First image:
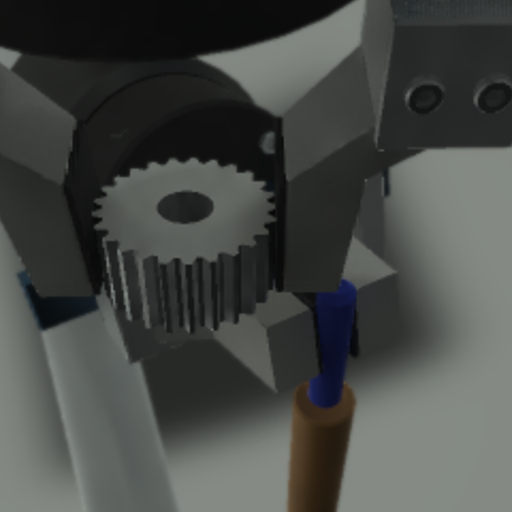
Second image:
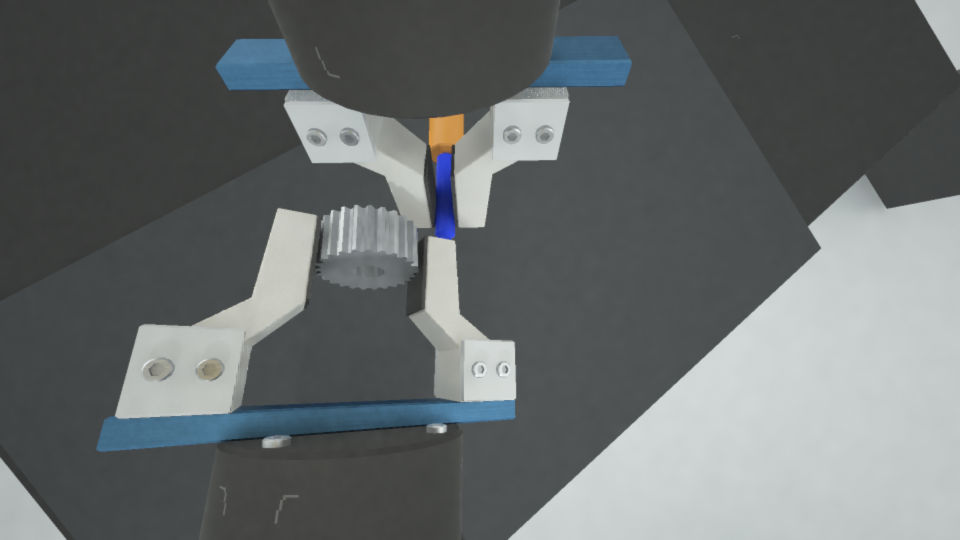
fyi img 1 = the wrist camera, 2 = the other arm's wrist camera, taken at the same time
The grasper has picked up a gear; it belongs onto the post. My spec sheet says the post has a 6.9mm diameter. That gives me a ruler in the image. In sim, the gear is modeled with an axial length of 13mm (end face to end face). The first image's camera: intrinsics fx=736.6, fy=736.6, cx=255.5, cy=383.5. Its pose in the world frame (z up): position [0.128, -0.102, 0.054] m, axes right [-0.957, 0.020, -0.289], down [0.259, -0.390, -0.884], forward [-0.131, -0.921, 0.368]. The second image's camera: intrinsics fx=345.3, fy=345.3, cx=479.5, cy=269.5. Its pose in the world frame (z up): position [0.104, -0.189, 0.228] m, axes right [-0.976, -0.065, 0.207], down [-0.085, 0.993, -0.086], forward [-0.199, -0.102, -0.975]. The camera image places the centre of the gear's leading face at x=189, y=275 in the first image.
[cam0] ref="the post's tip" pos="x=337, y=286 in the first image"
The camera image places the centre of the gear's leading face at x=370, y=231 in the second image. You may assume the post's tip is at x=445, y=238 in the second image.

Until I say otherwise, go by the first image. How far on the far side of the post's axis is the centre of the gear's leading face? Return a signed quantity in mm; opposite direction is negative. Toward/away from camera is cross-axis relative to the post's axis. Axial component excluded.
0.1
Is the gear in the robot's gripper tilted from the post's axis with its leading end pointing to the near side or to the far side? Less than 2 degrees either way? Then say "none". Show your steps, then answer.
If it were straight, the gear would be seen about 45° from end-on
It's seen about 51° from end-on
Its tail end leans 51 - 45 = 6° to the far side, so its leading end points to the near side
=> Near side
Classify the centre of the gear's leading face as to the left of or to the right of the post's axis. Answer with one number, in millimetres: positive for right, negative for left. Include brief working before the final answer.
Leading end at x=189, y=275, post at x=337, y=286
Gap along the axis ≈ 2.6 mm
Pushed straight on, it lands at x=190, y=286
Its miss has a component of 146.6 px left
Scale that way ≈ 5.84 px/mm
Offset = 146.6 / 5.84 = 25.1 mm
=> -25.1
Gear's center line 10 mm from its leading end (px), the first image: x=186, y=225
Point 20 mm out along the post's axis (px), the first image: x=348, y=192
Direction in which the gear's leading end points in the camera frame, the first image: [-0.02, 0.68, 0.73]
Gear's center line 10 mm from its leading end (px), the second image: x=369, y=261
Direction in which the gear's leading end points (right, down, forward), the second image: [-0.10, -0.91, 0.39]
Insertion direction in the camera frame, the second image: [-0.02, -0.95, 0.31]
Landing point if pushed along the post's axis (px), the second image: x=370, y=224
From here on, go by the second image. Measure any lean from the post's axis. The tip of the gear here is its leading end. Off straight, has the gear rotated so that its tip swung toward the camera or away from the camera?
Away from the camera
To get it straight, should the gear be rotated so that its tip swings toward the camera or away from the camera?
Toward the camera
